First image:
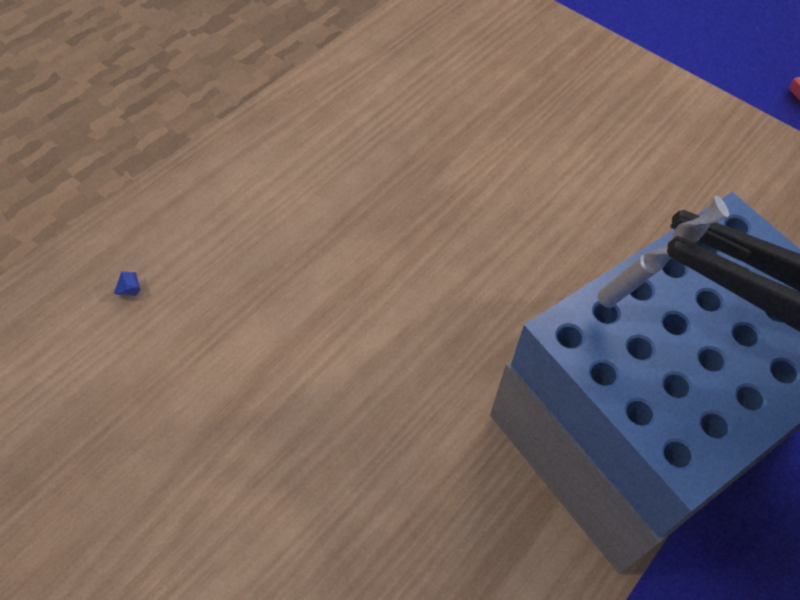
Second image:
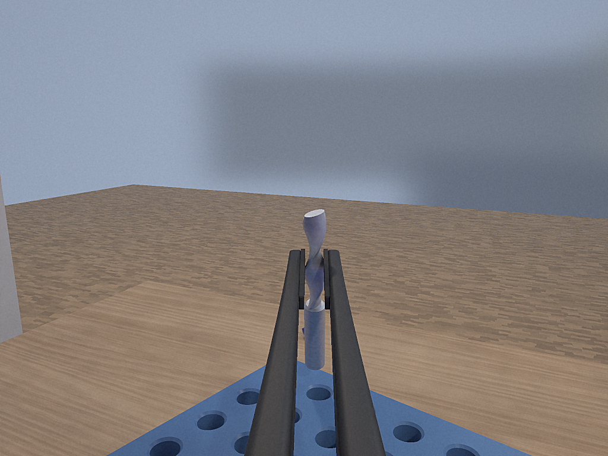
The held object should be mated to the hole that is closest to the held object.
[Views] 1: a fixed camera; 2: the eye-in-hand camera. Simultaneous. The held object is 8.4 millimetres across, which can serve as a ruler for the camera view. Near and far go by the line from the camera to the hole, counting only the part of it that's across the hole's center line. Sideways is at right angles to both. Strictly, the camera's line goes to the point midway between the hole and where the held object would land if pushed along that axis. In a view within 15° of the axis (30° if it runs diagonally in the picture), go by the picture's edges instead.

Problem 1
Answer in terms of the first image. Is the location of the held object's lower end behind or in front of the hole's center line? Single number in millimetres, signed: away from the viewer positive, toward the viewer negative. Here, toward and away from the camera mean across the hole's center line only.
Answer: -2.2
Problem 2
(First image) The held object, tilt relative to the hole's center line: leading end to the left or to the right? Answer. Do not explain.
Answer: Left
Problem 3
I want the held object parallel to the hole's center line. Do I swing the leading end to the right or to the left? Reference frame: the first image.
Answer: Right
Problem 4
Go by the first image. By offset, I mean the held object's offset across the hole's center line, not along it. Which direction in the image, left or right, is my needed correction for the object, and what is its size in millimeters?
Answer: Right, 2.6 mm
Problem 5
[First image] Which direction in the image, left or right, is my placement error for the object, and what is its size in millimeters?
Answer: Left, 2.6 mm
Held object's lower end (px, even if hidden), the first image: (605, 299)
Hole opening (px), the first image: (606, 312)
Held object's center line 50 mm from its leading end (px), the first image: (680, 238)
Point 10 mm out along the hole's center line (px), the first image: (612, 299)
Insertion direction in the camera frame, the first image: [-0.02, 0.53, 0.85]
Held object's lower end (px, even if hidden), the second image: (314, 364)
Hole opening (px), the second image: (318, 392)
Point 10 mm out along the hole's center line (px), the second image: (318, 370)
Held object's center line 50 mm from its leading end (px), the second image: (314, 265)
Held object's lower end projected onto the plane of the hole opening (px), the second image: (314, 388)
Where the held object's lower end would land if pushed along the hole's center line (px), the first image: (598, 313)
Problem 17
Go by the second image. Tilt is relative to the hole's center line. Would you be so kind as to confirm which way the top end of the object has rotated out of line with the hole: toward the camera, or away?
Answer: Toward
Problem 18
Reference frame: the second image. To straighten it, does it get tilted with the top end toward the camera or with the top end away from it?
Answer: Top away
